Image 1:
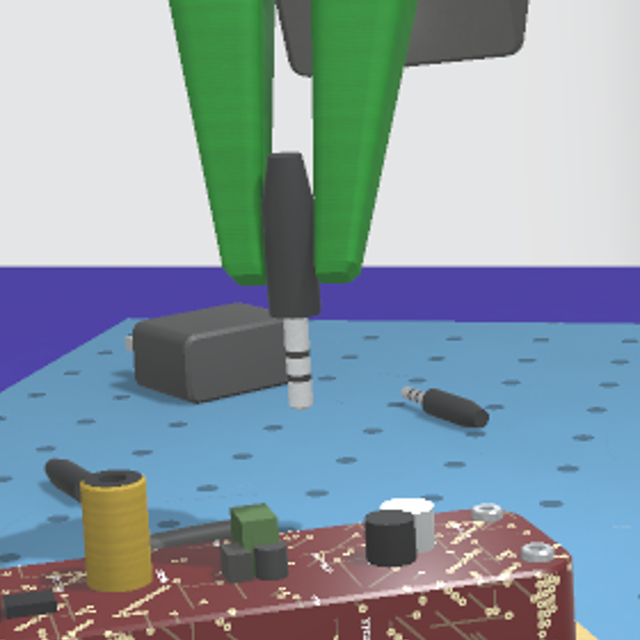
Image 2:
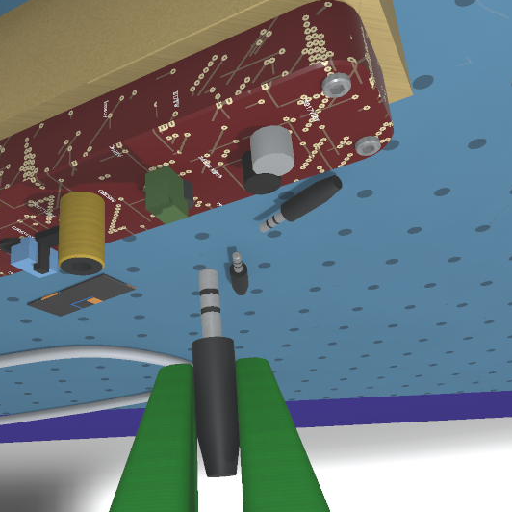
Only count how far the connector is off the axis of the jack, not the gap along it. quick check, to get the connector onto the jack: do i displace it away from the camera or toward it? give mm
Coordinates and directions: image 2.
away from the camera, 13.6 mm
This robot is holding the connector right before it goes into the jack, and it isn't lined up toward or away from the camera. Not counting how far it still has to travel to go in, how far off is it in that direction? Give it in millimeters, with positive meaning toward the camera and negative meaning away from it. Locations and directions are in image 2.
+13.6 mm
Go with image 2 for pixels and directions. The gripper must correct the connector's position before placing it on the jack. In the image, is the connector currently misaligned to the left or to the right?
To the right
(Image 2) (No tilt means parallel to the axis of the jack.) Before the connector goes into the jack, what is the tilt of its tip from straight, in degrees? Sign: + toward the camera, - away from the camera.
+2.0°
